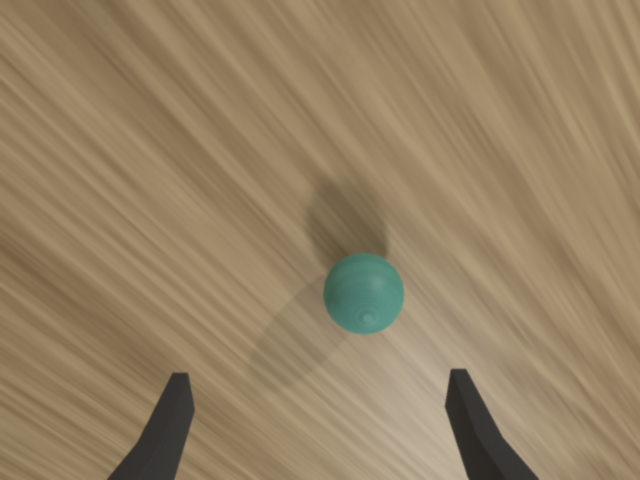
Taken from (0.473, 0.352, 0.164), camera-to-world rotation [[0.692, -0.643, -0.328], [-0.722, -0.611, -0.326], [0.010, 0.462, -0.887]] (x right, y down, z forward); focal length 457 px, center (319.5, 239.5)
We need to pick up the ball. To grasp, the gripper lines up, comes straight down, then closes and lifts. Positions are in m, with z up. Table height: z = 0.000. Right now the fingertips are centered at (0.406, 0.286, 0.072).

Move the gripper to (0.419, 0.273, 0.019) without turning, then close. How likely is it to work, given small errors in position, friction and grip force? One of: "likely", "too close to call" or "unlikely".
likely

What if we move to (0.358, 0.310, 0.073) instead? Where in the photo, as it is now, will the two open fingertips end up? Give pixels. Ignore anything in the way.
(24, 441) and (267, 437)
